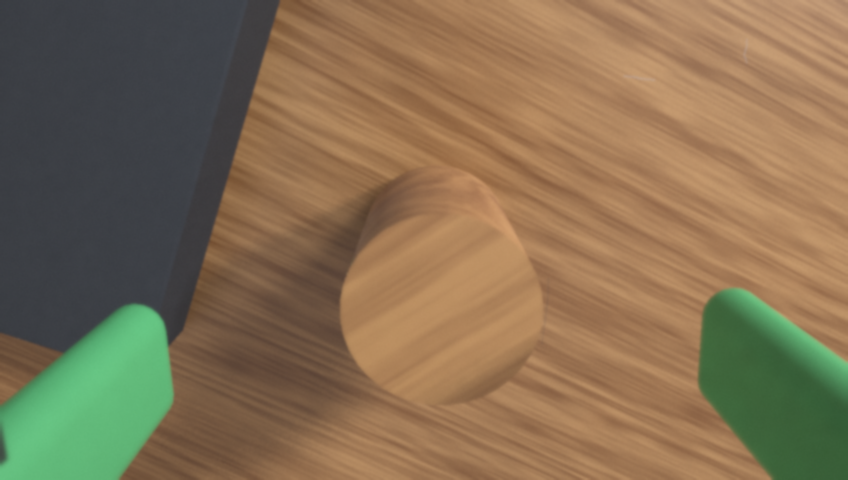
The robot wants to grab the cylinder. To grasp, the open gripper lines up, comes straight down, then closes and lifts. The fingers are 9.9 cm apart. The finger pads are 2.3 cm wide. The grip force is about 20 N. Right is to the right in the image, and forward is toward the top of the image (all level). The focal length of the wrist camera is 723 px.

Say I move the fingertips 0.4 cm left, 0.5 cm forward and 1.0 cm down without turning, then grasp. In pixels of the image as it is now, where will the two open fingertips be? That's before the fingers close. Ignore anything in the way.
(166, 315) and (663, 302)

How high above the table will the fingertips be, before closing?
7.1 cm

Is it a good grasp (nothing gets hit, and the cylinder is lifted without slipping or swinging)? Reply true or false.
false
